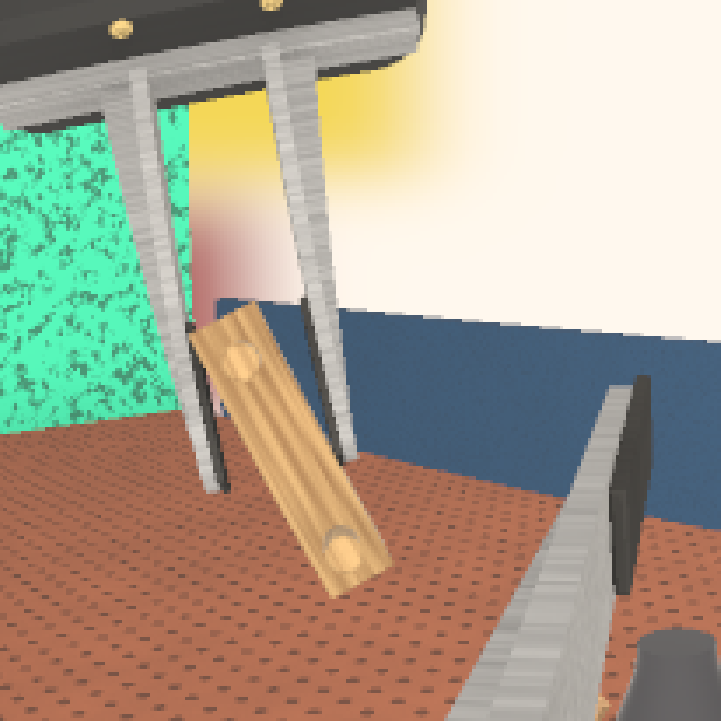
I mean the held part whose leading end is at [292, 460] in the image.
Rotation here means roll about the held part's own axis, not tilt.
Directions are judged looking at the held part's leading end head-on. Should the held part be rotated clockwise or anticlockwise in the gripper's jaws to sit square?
Clockwise
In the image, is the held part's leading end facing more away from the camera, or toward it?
Toward
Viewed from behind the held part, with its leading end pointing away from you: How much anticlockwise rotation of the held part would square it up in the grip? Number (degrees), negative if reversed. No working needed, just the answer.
+15.3
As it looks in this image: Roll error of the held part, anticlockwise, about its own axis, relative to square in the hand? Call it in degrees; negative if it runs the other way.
+15.3
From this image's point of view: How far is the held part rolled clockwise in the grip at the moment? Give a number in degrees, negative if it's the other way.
-15.3
